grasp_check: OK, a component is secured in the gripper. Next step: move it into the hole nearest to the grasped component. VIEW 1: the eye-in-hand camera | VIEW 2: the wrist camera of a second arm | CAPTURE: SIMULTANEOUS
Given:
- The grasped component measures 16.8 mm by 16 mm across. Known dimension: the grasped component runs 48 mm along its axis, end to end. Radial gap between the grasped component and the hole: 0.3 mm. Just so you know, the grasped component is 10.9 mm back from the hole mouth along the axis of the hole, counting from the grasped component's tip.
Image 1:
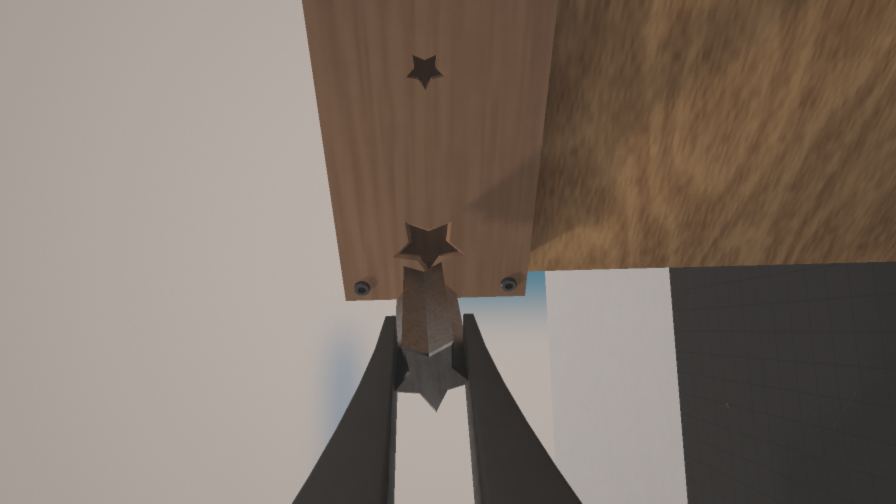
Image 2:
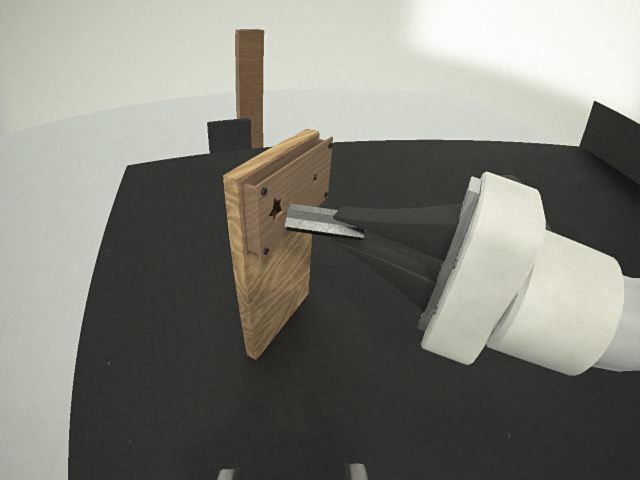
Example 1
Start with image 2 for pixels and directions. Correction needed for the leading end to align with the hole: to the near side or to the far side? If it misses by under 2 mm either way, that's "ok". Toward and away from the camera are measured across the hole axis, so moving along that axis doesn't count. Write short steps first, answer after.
Image 2: leading end at x=287, y=217, hole at x=277, y=209
Image 1: leading end at x=425, y=287, hole at x=429, y=246
Let g be the gap along the axis, d the offset away from image 2's camera, and s the offset downward in image 2
s ≈ 2.4 mm
In image 2 it looks 7.1 mm out along the axis: 0.89 g + 0.46 d = 7.1
In image 1 it looks 11.2 mm out along the axis: 0.62 g - 0.62 d + 0.48 s = 11.2
Solving: g = 10.8 mm, d = -5.4 mm
Answer: far side
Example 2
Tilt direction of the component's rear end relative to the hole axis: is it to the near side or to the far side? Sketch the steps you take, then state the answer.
If it were straight, the component would be seen about 64° from end-on
It's seen about 81° from end-on
Its rear end leans 81 - 64 = 17° to the far side, so its leading end points to the near side
Answer: far side
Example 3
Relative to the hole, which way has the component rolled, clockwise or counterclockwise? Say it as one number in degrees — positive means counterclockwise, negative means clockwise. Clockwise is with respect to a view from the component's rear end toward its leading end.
5
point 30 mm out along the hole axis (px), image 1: x=431, y=322
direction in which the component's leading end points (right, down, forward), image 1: [-0.06, -0.32, 0.95]
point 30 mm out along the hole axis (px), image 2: x=319, y=224
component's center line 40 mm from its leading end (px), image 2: x=352, y=226
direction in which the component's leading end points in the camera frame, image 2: [-0.99, -0.14, 0.05]
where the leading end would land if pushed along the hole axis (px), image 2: x=272, y=211
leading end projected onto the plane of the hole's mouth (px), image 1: x=424, y=262
